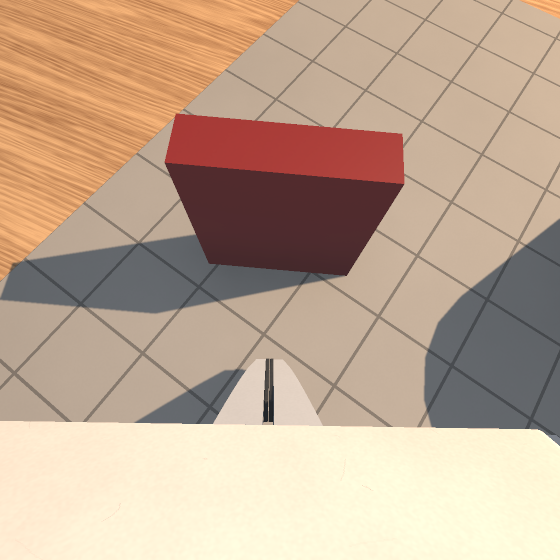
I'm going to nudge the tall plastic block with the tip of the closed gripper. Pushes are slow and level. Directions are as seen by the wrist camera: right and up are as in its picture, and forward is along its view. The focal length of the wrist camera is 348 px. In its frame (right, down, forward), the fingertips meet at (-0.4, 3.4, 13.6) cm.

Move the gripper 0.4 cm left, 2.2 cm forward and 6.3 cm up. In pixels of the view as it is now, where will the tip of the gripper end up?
(261, 214)

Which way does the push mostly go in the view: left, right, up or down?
up

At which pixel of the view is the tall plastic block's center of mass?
(282, 214)

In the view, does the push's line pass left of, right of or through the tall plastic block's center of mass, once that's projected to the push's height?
Left of it

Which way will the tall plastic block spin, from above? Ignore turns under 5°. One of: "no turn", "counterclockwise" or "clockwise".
clockwise
